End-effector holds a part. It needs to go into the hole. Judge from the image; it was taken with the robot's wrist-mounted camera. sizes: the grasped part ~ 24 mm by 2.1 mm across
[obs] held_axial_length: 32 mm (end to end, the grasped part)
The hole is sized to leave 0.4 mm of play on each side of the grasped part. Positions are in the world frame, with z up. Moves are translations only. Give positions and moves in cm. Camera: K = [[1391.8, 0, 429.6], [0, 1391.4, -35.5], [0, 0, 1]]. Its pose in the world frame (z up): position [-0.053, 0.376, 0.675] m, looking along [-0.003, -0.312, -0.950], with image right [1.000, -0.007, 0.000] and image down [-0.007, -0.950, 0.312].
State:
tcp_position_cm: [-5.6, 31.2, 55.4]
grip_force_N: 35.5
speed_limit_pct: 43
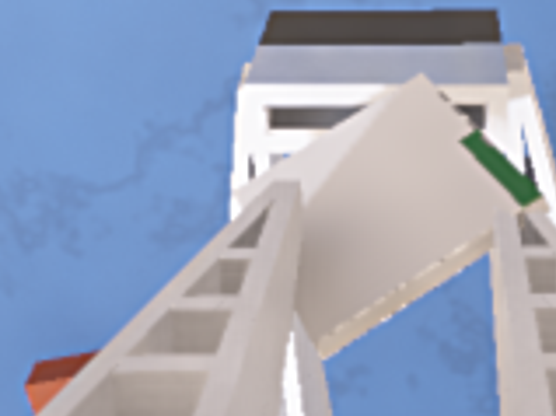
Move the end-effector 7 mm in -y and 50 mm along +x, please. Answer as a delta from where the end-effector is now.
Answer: [5.0, -0.7, 0.0]
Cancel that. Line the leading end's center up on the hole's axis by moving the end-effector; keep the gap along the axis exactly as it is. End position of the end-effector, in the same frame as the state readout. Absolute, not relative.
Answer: [-5.2, 31.1, 55.4]
